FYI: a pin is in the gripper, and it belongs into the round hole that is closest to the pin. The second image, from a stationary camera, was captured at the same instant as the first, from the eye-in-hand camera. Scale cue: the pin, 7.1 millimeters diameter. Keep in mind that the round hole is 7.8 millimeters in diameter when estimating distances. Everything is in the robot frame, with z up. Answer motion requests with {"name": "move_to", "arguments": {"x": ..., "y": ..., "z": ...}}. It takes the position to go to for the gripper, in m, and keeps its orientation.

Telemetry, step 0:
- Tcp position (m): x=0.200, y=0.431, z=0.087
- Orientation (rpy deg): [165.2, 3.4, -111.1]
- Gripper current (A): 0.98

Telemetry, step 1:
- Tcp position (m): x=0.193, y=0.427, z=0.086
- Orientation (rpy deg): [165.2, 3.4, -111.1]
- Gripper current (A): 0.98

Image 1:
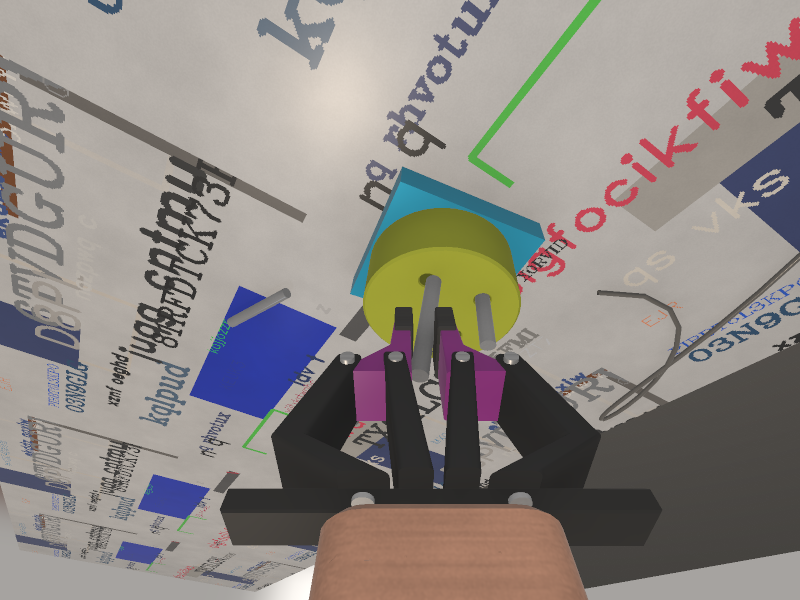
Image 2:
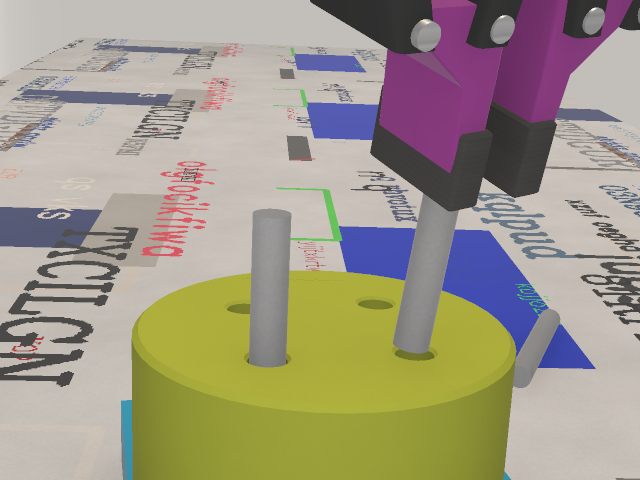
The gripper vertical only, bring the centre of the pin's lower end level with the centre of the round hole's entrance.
{"name": "move_to", "arguments": {"x": 0.193, "y": 0.427, "z": 0.084}}
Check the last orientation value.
[165.2, 3.4, -111.1]
